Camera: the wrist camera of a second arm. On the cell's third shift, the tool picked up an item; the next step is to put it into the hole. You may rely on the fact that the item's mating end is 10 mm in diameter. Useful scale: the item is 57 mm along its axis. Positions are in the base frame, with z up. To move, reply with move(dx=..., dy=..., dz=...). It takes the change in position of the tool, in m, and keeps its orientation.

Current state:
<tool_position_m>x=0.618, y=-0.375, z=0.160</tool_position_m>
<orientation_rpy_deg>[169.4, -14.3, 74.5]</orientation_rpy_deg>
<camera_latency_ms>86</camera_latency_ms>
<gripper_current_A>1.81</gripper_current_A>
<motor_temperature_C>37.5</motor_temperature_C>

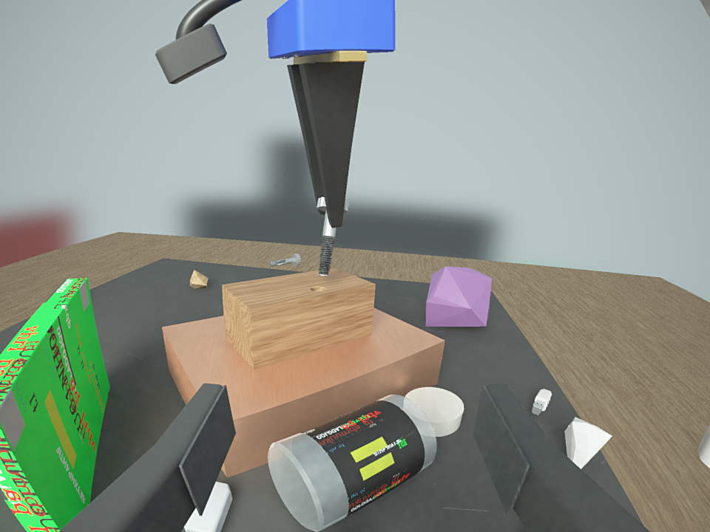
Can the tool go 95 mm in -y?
move(dx=0.000, dy=-0.095, dz=0.000)
